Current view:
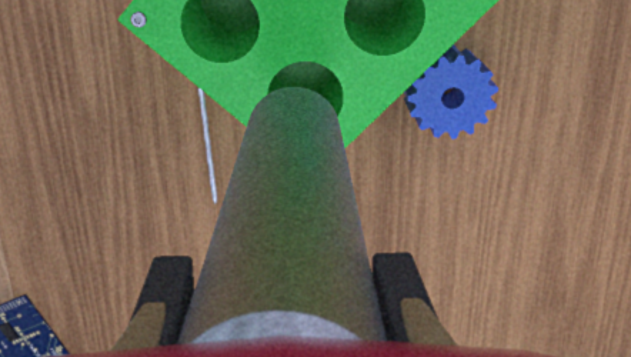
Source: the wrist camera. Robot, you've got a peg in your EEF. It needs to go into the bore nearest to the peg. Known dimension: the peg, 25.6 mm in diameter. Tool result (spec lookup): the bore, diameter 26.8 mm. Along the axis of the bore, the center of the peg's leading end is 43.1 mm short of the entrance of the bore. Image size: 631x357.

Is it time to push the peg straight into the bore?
Not yet. Swing the peg's back end 6 deg further from the camera, pivoting on its tip. Shift the peg 3.4 mm to the right and 5.9 mm further from the camera. Then guide it straight in.
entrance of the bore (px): (305, 98)
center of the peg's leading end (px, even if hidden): (293, 130)
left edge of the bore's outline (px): (266, 97)
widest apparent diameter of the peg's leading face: 77 px
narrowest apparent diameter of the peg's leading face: 74 px
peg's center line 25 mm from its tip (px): (292, 159)
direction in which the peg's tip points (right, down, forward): [0.04, -0.25, 0.97]
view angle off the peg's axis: 16 deg
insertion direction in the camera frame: [0.04, -0.36, 0.93]
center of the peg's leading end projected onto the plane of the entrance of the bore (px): (295, 81)
